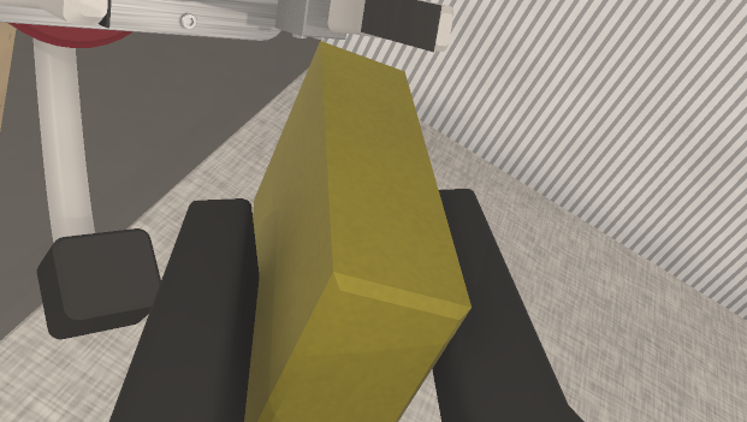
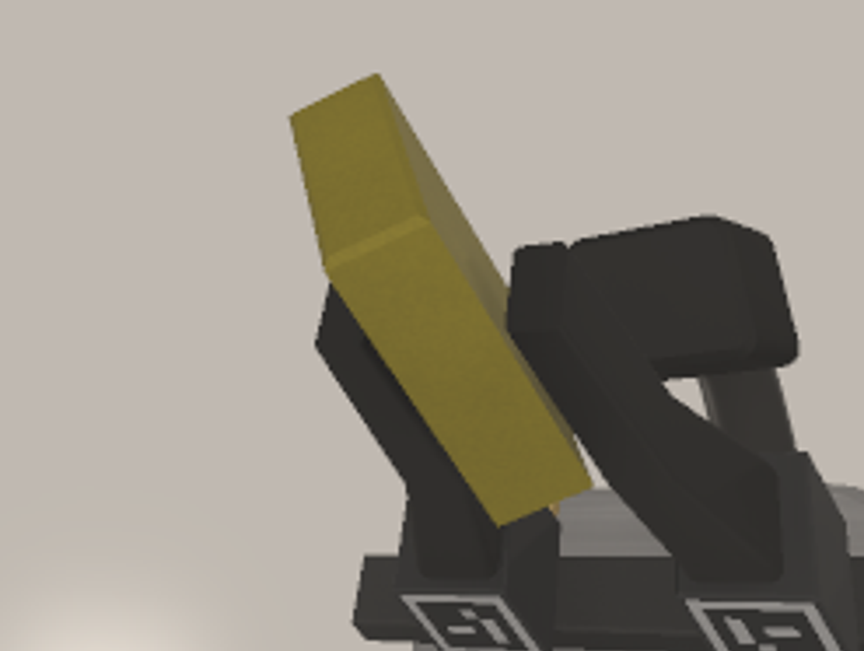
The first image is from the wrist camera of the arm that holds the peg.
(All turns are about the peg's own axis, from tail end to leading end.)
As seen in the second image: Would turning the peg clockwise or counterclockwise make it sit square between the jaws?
Clockwise
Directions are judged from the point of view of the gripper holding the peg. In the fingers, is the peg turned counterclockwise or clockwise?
Clockwise
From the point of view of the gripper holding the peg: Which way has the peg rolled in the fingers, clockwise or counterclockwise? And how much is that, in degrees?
Clockwise, 23.3 degrees
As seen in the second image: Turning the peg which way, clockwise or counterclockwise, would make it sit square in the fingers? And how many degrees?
Clockwise, 23.3 degrees
